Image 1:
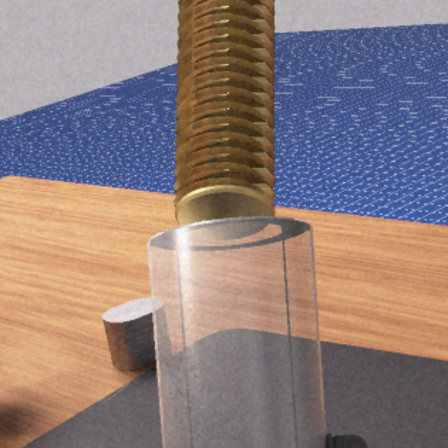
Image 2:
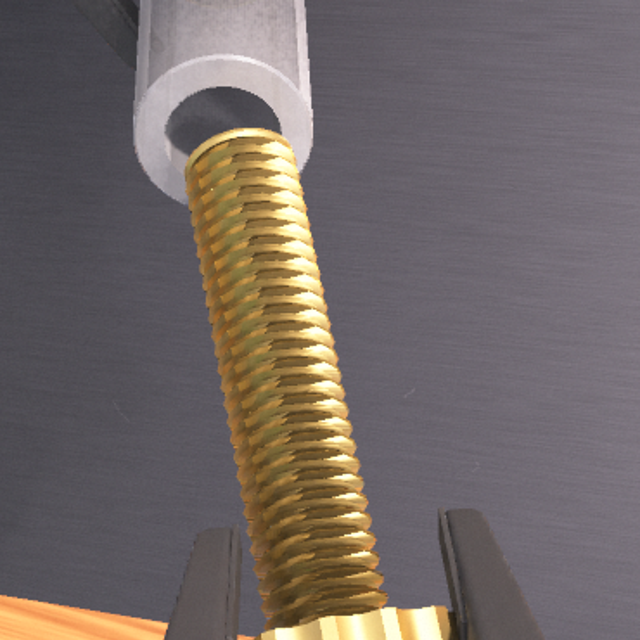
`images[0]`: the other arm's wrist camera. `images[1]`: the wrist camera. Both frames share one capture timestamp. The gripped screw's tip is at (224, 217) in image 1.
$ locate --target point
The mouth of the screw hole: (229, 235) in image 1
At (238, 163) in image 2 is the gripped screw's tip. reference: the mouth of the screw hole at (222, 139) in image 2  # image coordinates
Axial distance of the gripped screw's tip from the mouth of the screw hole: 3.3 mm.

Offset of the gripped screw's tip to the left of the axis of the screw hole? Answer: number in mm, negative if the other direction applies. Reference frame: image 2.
-2
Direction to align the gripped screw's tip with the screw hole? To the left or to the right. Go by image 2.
Left
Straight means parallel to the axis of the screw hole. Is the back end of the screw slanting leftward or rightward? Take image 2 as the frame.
It slants rightward.
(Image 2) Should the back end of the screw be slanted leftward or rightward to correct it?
It should be slanted leftward.
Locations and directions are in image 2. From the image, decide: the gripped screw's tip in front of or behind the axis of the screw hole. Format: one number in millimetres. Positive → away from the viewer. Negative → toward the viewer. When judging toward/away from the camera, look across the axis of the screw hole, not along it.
+1
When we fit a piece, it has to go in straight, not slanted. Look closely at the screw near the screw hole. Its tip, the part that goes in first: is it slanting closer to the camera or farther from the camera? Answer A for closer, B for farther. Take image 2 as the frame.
A
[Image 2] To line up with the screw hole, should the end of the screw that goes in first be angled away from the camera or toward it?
away
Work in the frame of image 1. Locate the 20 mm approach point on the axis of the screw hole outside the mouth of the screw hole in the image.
(219, 100)
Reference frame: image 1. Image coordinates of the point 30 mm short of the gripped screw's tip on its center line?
(226, 47)
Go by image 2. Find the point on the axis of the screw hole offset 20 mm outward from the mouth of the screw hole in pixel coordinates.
(223, 237)
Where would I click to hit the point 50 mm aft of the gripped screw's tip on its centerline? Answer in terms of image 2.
(302, 493)
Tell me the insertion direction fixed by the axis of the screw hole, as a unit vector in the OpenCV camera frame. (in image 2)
[0.00, -0.85, 0.53]
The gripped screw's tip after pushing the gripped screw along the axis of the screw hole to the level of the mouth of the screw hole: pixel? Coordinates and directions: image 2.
(238, 148)
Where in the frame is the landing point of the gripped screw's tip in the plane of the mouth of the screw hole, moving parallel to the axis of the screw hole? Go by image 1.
(225, 238)
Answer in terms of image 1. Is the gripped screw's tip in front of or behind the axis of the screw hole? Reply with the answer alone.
Behind
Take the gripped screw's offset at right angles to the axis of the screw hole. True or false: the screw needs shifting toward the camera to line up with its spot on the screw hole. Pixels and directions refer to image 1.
True
